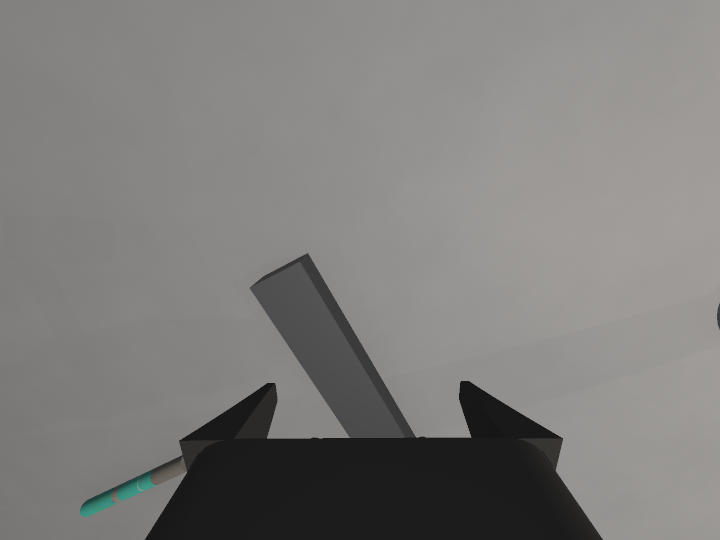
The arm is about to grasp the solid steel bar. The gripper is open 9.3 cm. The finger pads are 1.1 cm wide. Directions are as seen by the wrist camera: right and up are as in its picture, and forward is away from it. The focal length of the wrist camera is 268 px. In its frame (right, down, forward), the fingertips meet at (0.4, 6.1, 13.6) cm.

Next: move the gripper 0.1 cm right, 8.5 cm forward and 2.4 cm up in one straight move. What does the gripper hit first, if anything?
The solid steel bar

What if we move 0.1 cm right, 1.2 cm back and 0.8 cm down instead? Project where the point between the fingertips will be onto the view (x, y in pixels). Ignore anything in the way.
(369, 420)

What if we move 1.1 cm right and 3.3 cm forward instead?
(383, 367)

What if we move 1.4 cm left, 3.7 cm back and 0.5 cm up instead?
(331, 422)

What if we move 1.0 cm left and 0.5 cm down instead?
(347, 399)

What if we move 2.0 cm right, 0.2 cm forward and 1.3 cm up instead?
(406, 363)

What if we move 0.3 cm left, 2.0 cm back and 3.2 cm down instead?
(361, 483)
